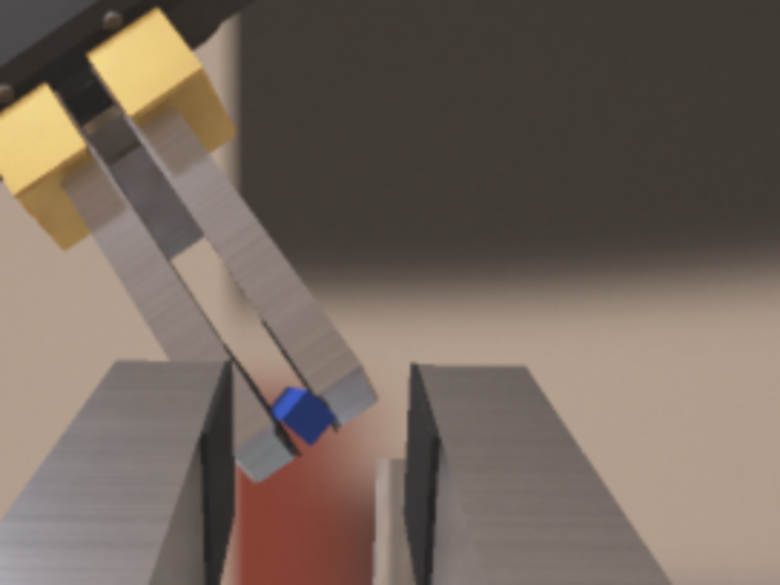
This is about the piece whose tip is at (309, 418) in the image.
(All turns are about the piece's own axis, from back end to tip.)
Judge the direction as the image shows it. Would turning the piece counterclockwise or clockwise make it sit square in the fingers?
clockwise
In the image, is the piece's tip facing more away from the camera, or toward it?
toward
